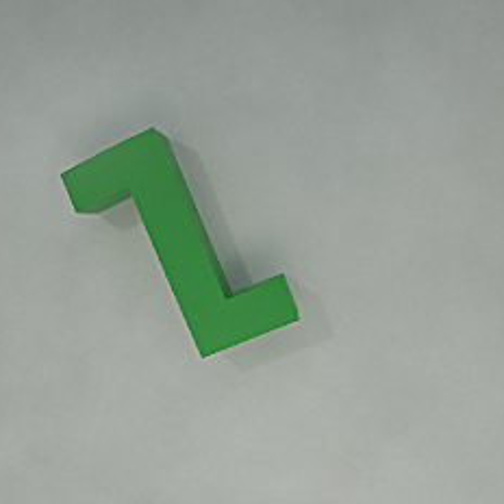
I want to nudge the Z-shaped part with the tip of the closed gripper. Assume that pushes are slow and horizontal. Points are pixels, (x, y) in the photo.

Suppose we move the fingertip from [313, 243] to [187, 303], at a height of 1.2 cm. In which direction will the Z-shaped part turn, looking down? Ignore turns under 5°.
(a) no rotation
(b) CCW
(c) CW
c
